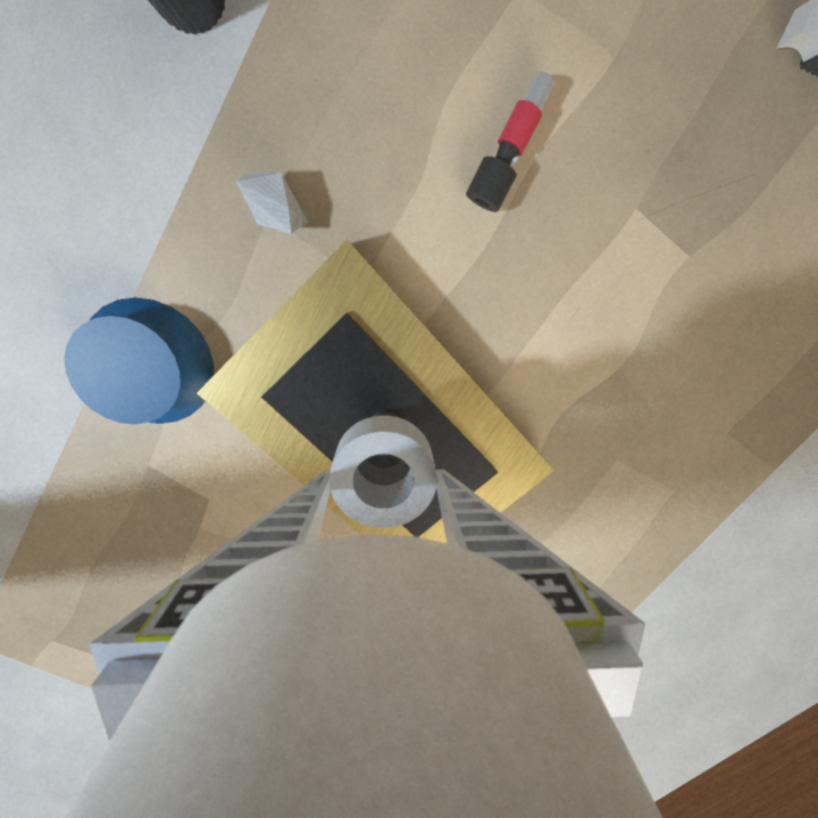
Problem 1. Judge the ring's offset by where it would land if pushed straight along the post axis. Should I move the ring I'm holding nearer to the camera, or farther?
I should move it nearer.
